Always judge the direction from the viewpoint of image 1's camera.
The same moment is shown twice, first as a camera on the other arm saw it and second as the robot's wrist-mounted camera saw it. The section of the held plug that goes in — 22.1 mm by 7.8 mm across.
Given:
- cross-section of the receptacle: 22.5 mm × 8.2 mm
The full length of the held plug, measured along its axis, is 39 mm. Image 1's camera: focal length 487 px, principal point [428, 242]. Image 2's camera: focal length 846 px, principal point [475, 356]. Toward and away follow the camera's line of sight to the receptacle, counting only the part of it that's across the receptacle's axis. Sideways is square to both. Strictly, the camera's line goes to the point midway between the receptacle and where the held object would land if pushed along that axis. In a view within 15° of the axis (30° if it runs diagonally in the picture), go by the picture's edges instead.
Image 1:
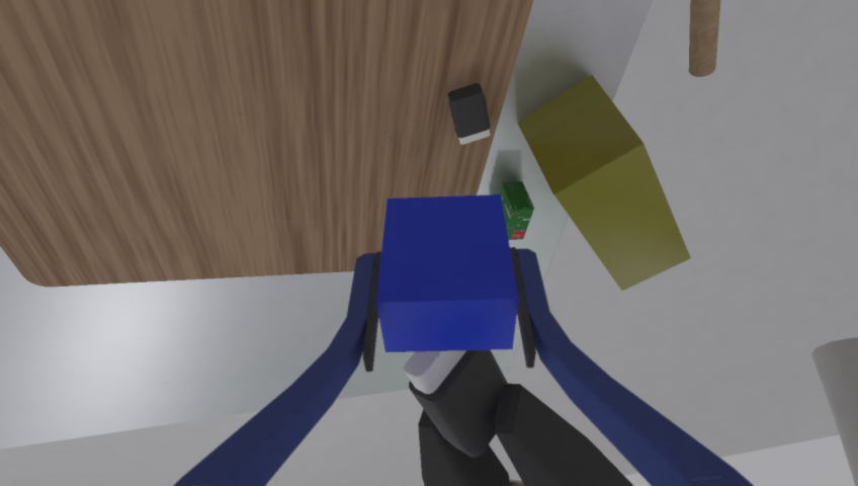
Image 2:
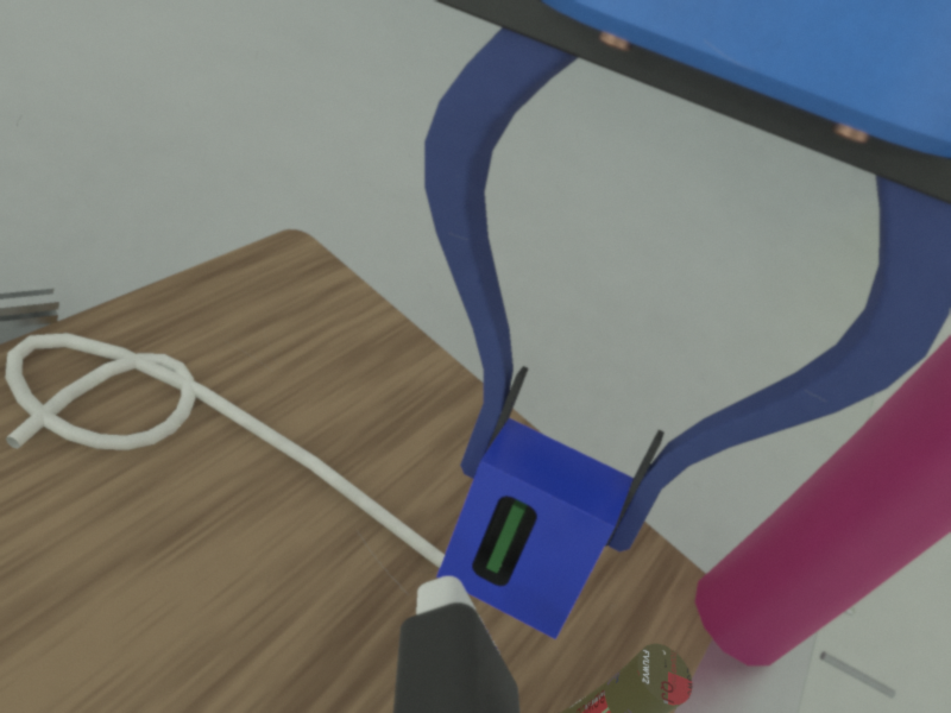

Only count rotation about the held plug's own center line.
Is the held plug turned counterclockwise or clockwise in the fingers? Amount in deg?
23° clockwise
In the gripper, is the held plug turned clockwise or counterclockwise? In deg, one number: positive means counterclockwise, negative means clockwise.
-23
